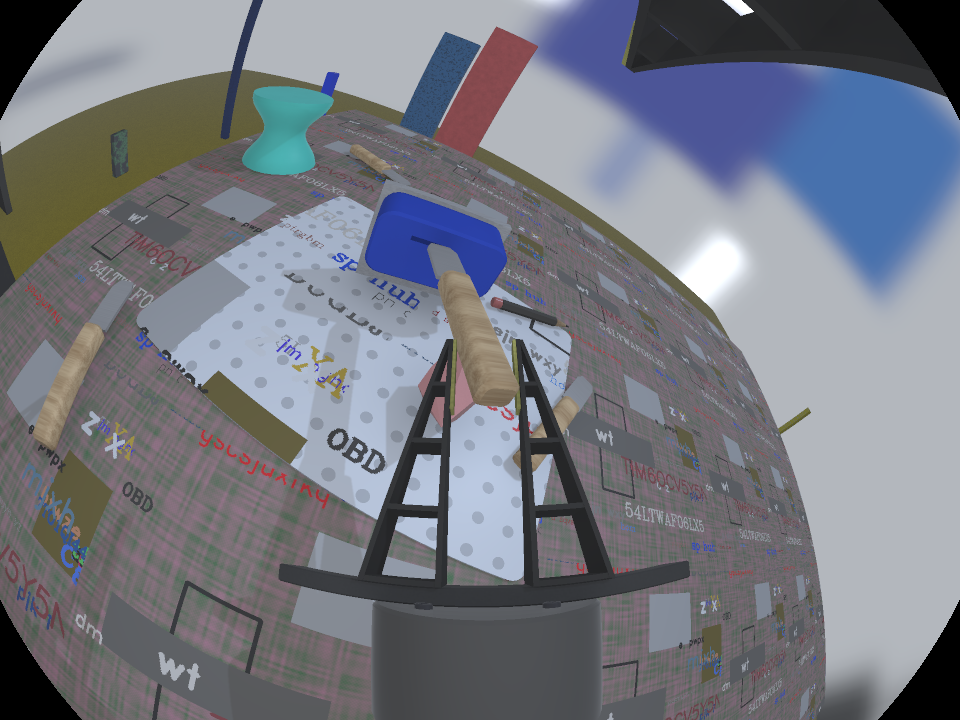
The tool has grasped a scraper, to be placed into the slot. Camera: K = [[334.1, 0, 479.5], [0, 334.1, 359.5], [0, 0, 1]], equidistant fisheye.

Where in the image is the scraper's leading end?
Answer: [440, 245]

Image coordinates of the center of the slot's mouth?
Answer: [426, 242]

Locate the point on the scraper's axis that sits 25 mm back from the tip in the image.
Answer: [447, 264]

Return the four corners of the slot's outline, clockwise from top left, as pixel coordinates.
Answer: [412, 235], [441, 245], [439, 249], [410, 239]

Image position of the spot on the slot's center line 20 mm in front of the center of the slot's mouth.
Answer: [425, 259]

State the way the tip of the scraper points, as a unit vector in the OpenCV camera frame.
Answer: [-0.26, -0.70, 0.66]

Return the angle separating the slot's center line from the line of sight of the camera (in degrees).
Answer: 31.2 deg

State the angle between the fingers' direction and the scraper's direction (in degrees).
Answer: 16.9 deg

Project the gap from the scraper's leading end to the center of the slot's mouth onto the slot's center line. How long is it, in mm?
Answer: 2 mm

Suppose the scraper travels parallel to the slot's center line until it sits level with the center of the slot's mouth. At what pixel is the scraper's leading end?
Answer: [440, 244]

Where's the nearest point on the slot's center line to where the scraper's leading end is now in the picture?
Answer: [426, 243]

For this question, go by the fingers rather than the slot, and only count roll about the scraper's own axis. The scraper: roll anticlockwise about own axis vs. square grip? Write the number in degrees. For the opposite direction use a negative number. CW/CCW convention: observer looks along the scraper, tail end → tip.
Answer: -24.8

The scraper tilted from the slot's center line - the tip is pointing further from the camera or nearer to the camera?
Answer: further

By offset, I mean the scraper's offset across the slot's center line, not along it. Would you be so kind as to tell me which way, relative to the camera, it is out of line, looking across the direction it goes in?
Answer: Away from the camera

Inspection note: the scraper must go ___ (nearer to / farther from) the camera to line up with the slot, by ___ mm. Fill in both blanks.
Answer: Nearer to, 2 mm
